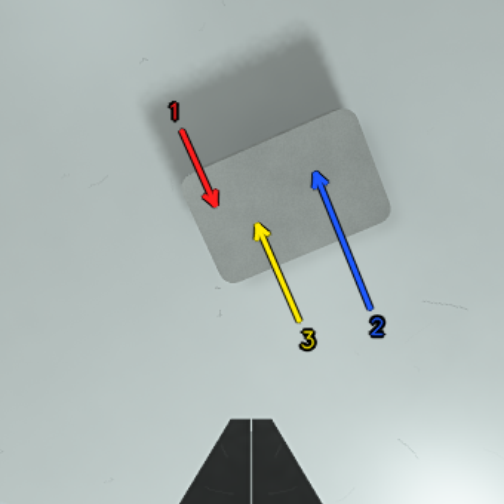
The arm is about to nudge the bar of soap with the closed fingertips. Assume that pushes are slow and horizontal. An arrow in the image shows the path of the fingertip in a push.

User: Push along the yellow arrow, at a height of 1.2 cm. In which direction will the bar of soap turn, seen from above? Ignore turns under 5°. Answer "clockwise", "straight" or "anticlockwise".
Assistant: clockwise
